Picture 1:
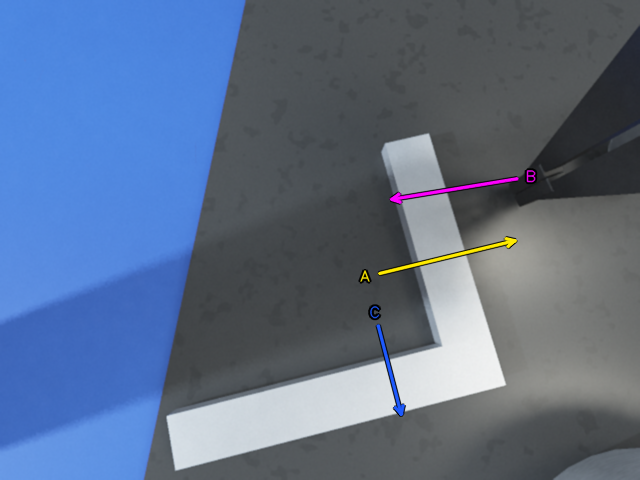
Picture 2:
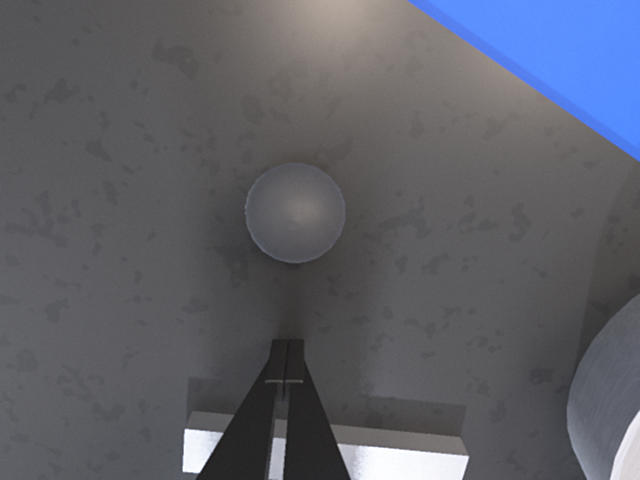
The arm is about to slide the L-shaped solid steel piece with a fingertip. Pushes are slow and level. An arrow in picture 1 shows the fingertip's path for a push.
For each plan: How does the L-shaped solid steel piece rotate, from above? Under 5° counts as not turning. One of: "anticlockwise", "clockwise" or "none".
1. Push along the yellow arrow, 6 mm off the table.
clockwise
